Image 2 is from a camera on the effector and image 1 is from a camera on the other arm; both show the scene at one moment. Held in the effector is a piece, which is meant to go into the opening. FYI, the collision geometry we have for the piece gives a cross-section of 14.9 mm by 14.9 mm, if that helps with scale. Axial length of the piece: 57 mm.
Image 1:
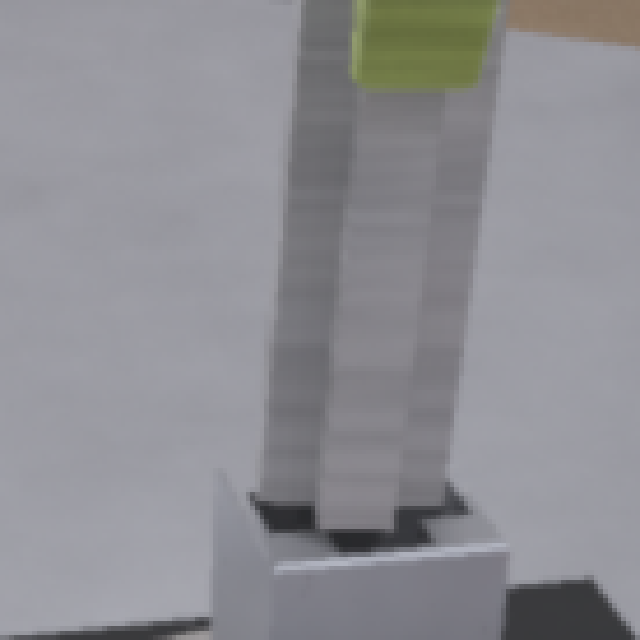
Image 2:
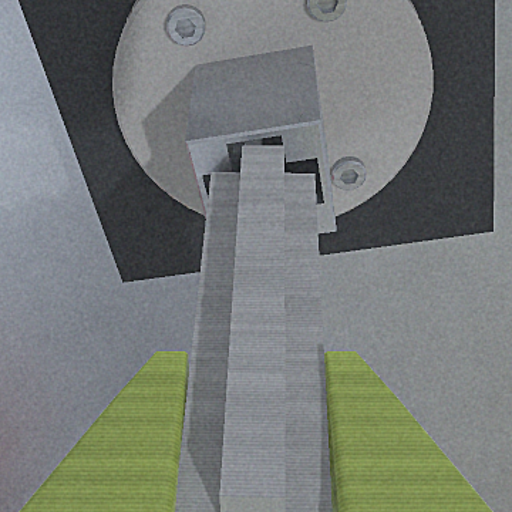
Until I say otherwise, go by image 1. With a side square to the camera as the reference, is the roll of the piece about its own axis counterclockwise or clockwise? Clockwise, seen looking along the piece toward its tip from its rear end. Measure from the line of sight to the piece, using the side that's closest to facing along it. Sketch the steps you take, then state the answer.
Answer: Across its tip, its midline runs from (256, 485) to (438, 489)
Square to the camera, that would run from (256, 480) to (439, 494)
So it's rolled about 8° counterclockwise
Answer: Counterclockwise

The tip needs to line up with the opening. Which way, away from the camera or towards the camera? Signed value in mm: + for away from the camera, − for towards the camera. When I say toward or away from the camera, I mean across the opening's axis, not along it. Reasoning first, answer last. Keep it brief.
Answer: Image 1: tip at (347, 487), opening at (358, 503)
Image 2: tip at (262, 189), opening at (263, 189)
Let g be the gap along the axis, d the offset away from image 1's camera, and s the offset to the right in image 1
s ≈ -1.0 mm
In image 1 it looks 1.3 mm out along the axis: 0.9 g + 0.43 d = 1.3
In image 2 it looks -0.1 mm across the axis (right is positive): 0.99 d - 0.13 s = -0.1
Solving: g = 1.6 mm, d = -0.2 mm
Answer: 0.2

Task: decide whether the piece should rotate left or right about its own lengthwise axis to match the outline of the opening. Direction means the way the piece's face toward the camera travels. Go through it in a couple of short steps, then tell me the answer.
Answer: Across its tip, its midline runs from (256, 485) to (438, 489)
Matched to the opening, that would run from (258, 492) to (435, 482)
So it's rolled about 10° left
Answer: Right

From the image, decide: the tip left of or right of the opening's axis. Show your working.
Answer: Tip at (347, 487), opening at (358, 503)
Gap along the axis ≈ 1.5 mm
Pushed straight in, it lands at (346, 504)
Its miss has a component of 12.0 px left
Scale that way ≈ 12.32 px/mm
Offset = 12.0 / 12.32 = 1.0 mm
Answer: Left
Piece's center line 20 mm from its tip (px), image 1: (373, 250)
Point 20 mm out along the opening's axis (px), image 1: (373, 266)
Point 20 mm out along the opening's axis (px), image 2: (264, 274)
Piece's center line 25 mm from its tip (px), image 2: (259, 308)
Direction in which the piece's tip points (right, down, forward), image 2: [0.02, -0.68, 0.73]
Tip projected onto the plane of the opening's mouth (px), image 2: (262, 183)
